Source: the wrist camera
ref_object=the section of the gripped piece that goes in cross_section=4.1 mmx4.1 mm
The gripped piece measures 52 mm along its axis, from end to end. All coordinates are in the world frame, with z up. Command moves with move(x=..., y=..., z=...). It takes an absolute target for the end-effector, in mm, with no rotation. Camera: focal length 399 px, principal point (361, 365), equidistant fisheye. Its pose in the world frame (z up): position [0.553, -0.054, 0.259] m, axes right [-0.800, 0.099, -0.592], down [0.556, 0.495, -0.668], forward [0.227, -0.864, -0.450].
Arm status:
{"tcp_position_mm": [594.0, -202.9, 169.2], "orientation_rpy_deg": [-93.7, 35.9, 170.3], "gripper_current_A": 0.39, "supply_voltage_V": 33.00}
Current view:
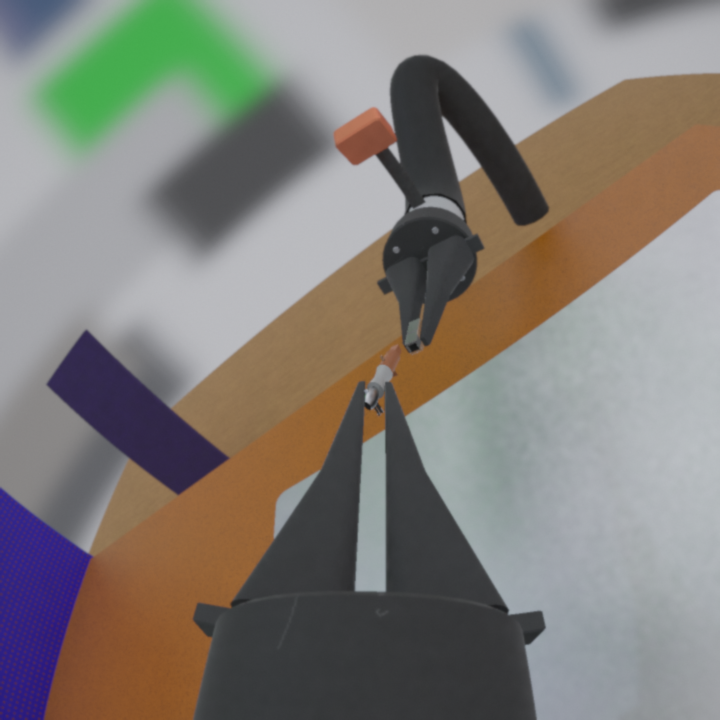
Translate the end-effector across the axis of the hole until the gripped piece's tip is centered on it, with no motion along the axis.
move(x=586.5, y=-200.1, z=165.4)
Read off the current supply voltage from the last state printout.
33.00 V
